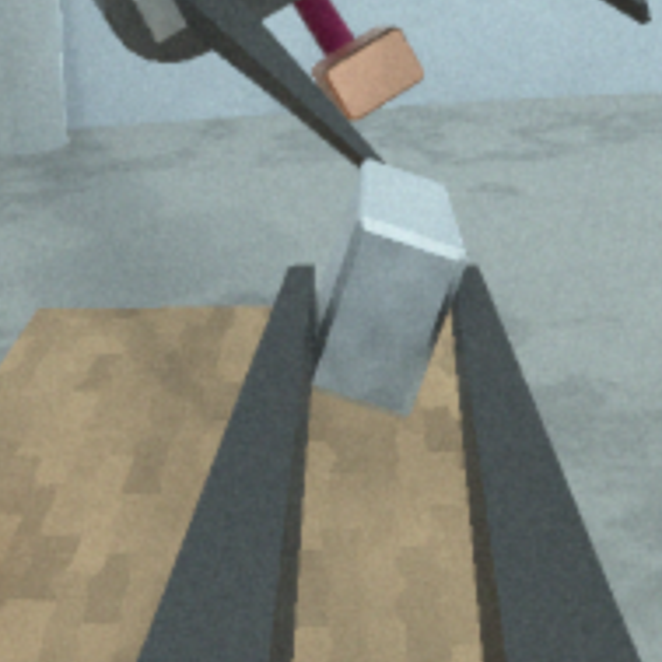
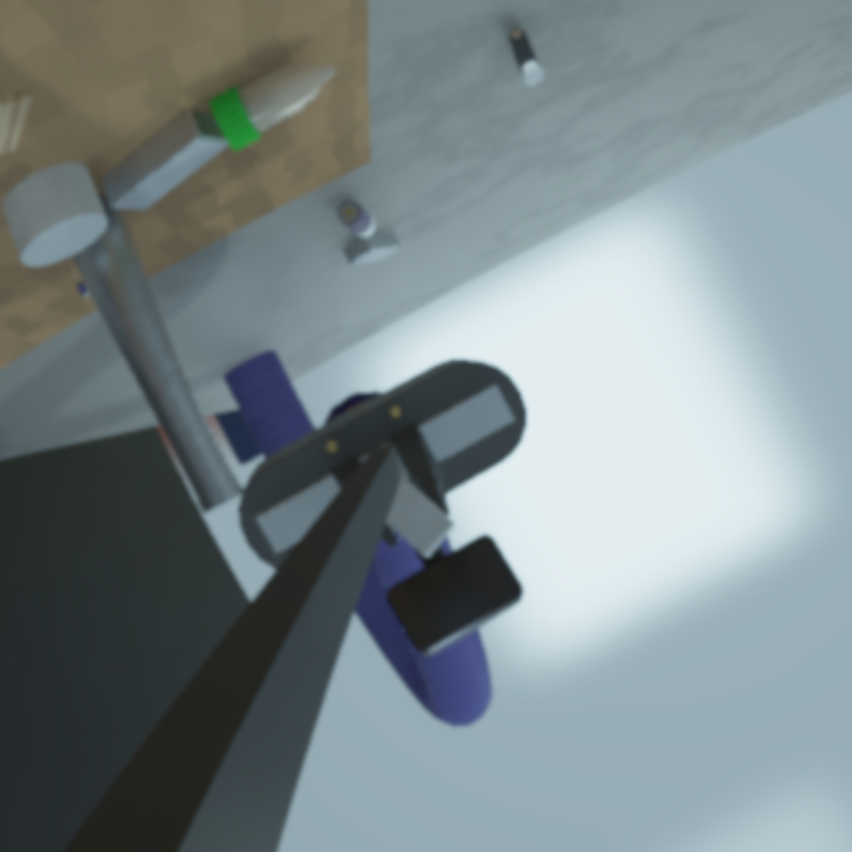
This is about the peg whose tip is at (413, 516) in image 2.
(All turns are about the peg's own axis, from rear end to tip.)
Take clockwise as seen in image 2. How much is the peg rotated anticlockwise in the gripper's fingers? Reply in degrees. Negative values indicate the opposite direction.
20
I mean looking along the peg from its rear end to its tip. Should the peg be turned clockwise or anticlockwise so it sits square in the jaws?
anticlockwise
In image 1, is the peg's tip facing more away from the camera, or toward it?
away
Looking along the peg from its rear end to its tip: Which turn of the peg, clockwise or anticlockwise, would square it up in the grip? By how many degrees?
20 degrees anticlockwise
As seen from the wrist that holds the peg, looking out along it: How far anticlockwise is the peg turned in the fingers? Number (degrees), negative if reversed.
-20
